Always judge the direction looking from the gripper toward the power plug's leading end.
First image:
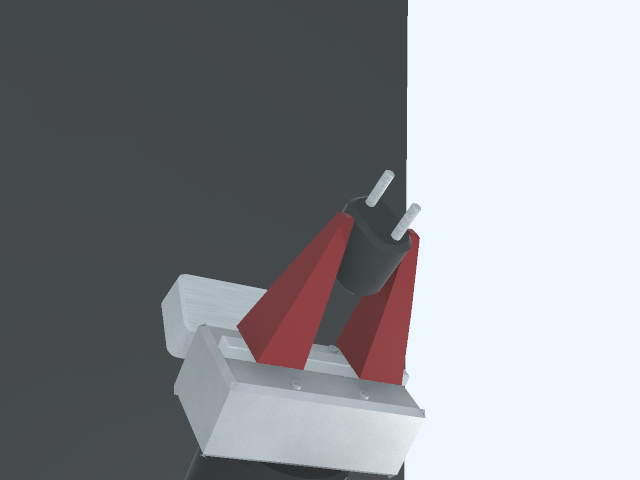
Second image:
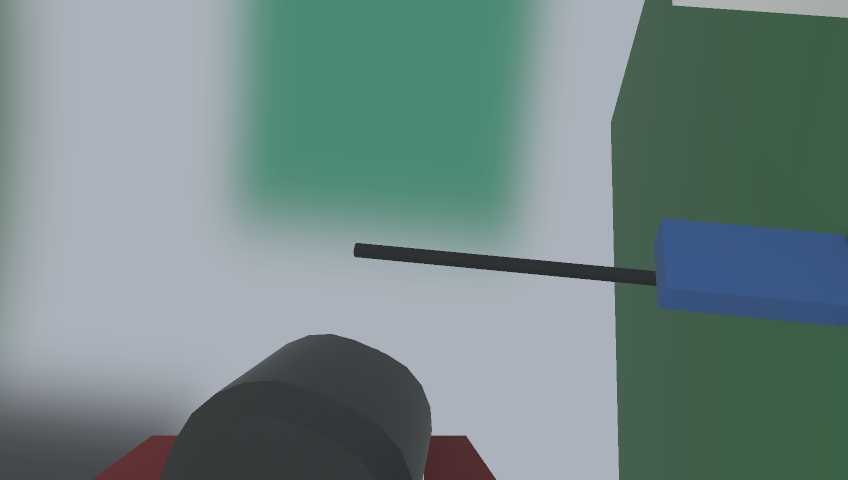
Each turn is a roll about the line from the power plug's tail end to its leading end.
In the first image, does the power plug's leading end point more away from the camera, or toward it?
Toward

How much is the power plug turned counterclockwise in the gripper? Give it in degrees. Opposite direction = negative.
-23.3
